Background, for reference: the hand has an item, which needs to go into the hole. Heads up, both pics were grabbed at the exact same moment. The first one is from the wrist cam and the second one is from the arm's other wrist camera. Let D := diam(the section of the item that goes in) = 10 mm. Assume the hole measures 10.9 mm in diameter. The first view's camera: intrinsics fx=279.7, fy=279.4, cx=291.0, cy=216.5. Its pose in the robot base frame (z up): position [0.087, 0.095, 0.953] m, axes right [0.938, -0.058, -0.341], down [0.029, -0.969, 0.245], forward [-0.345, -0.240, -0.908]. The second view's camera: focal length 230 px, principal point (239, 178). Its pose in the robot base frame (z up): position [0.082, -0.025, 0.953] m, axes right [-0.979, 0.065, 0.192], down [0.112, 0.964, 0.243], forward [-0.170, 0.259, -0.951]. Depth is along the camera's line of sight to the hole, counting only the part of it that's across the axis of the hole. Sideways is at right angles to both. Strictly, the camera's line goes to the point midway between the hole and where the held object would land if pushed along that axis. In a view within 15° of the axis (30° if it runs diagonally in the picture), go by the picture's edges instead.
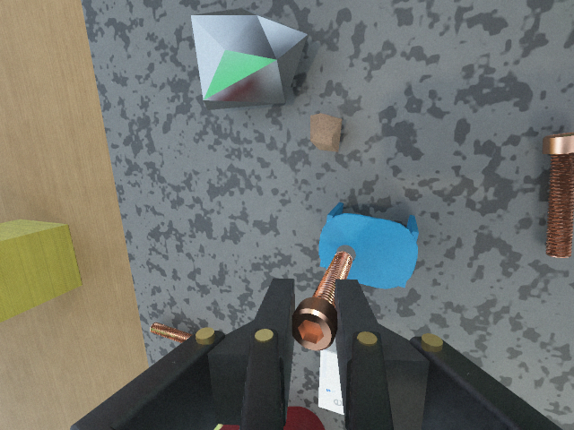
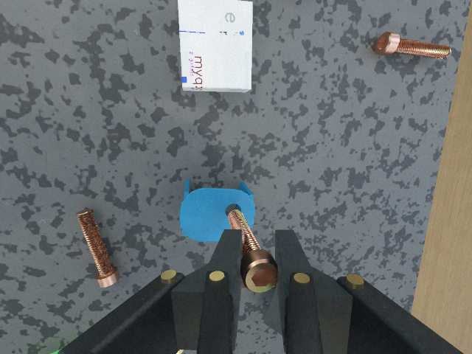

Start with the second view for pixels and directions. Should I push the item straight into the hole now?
Yes. It's lined up and straight, so slide it straight in.
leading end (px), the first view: (343, 259)
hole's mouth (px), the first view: (345, 254)
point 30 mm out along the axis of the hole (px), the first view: (334, 278)
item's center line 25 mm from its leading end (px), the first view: (333, 281)
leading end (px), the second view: (235, 216)
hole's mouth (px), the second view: (233, 211)
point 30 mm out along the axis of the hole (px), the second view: (242, 231)
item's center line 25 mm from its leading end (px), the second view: (243, 234)
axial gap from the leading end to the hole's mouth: 8.2 mm
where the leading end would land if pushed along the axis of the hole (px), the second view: (233, 211)
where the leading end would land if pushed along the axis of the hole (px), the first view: (345, 253)

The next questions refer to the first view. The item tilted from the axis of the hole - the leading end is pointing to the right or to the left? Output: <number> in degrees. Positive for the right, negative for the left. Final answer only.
0
